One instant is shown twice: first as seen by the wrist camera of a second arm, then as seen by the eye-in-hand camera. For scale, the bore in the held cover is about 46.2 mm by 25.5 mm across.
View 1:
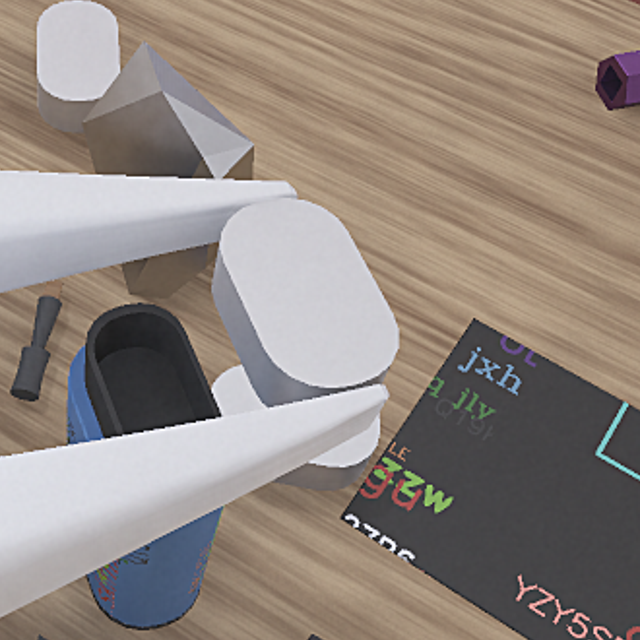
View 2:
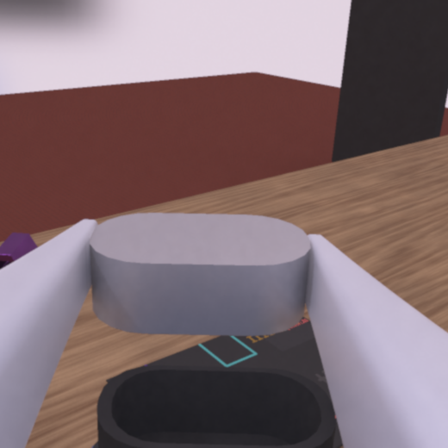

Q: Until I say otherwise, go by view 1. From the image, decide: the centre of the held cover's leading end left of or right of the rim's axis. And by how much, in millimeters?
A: right, 28 mm

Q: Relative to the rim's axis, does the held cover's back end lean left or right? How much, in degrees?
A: 0.0°

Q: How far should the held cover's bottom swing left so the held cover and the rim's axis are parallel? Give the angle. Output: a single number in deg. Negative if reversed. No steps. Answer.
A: 0.0

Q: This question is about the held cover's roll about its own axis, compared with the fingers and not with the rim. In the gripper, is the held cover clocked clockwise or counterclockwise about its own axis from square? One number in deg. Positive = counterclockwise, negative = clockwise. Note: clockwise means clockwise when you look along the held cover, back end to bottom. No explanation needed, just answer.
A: 1.9

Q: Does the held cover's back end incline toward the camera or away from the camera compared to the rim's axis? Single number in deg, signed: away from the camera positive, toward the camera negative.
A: 1.0

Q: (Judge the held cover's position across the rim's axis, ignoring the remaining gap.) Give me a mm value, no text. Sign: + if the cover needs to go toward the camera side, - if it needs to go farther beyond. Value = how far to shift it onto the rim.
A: 21

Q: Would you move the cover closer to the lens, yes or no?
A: Yes
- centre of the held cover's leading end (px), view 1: [293, 330]
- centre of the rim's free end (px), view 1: [153, 384]
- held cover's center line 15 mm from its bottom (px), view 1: [305, 293]
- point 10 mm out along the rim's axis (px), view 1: [156, 362]
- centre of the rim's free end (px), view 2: [215, 404]
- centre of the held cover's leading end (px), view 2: [198, 302]
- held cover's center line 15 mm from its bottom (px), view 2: [199, 245]
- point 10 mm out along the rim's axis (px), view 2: [218, 359]
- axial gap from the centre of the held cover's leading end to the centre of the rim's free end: 2 mm
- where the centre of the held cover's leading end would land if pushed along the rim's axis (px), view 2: [197, 308]
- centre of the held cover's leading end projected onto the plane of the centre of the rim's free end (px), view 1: [292, 334]

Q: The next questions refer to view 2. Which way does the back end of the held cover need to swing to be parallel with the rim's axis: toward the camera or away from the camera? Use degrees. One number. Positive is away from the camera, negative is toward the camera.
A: -0.5

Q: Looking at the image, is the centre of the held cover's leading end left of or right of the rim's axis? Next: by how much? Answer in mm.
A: left, 5 mm

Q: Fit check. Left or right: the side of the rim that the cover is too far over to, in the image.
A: Left
